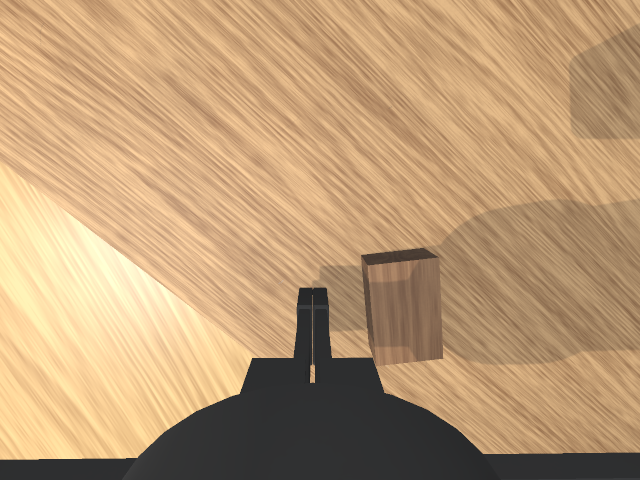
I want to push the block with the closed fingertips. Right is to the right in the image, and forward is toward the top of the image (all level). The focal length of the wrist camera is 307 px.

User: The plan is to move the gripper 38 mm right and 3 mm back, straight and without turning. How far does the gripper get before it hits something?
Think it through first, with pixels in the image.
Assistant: Path of the gripper's tip: (312, 314) to (394, 319)
Height above the table: 8 mm to 8 mm
After 19 mm, a finger hits the block at (371, 301).
Answer: About 19 mm
